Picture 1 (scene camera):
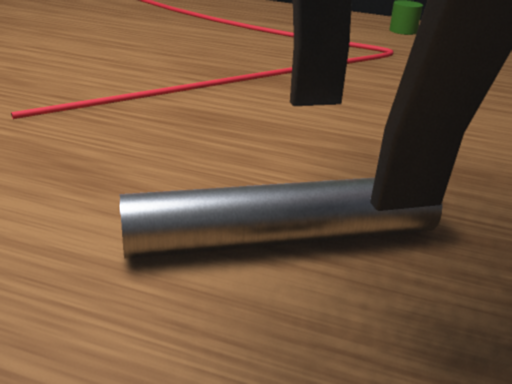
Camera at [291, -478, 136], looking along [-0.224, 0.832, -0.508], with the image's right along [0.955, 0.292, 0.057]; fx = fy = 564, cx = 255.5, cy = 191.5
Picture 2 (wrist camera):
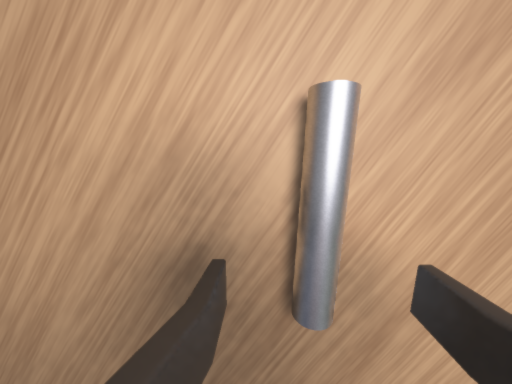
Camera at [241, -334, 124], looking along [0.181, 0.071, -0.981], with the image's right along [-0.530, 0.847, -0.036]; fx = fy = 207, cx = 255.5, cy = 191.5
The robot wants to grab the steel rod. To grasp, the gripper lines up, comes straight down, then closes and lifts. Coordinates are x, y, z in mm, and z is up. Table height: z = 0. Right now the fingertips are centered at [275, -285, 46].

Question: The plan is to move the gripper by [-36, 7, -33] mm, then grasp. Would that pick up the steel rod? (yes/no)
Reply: yes
